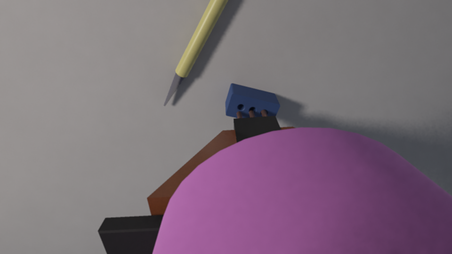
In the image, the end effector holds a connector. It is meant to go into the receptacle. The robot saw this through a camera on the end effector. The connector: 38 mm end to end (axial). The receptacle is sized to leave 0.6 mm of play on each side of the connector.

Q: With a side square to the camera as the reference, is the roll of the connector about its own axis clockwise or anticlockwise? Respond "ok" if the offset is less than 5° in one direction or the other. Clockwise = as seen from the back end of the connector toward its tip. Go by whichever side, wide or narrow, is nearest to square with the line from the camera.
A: Clockwise
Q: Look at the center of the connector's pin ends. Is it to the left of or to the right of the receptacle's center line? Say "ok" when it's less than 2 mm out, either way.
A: ok
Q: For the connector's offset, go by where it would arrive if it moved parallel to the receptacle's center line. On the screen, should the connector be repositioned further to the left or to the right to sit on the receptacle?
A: It should be repositioned further to the right.
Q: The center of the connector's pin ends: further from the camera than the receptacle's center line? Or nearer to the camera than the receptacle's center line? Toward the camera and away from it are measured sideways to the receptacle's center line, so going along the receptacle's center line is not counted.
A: Further
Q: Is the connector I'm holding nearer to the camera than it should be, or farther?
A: It's farther than it should be.
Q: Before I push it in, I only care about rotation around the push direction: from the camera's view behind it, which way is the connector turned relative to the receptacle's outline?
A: Counterclockwise
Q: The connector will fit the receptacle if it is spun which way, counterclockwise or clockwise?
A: clockwise
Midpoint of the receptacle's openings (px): (252, 110)
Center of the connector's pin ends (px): (251, 112)
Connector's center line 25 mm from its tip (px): (257, 134)
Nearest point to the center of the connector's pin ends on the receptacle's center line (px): (252, 110)
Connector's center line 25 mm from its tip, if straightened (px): (256, 134)
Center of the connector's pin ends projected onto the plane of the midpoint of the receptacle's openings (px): (251, 112)
